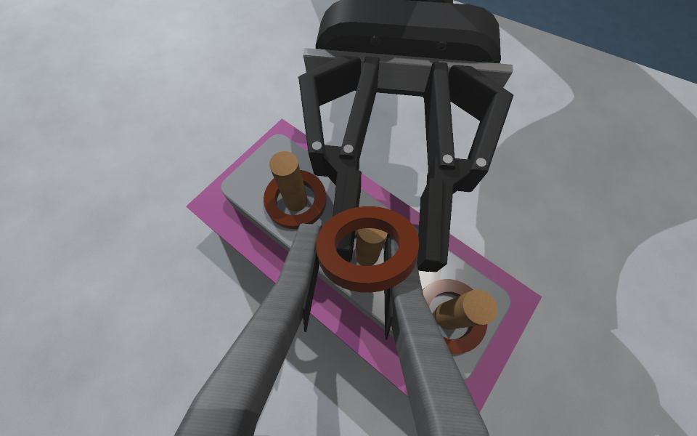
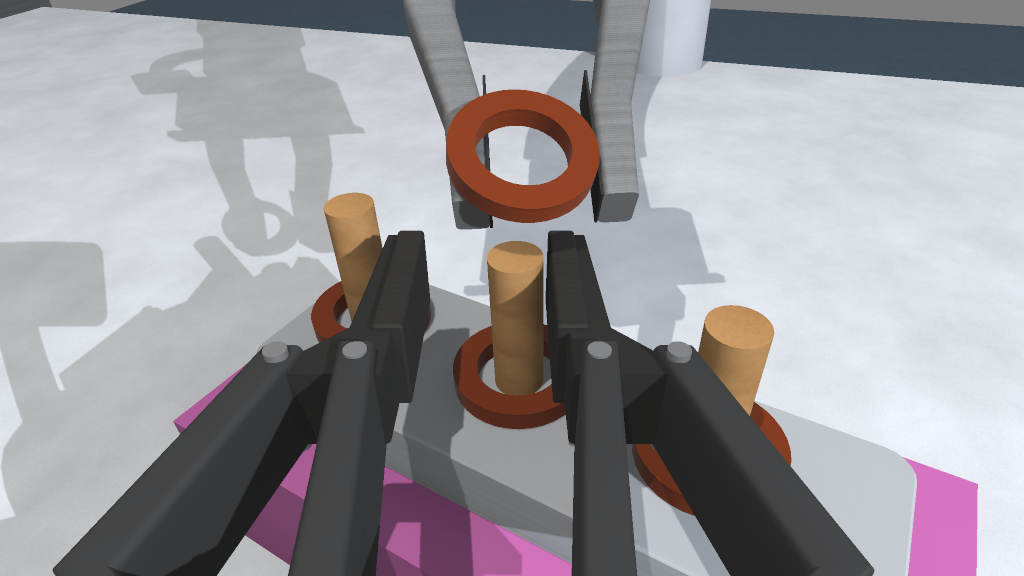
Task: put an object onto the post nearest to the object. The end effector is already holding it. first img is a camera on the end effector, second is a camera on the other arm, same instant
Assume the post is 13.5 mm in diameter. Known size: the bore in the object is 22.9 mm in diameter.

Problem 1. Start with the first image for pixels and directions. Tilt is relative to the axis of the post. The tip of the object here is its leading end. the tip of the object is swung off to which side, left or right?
right
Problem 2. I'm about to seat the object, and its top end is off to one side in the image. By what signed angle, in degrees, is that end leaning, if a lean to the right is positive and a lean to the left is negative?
-11°
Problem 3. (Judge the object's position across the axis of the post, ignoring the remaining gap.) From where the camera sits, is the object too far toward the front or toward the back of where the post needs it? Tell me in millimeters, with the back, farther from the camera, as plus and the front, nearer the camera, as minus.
-15.4 mm
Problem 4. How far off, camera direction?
15.4 mm too close to the camera.
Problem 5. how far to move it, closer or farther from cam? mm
farther, 15.4 mm
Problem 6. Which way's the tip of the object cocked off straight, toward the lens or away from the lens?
Toward
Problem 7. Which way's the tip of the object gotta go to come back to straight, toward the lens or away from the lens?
Away
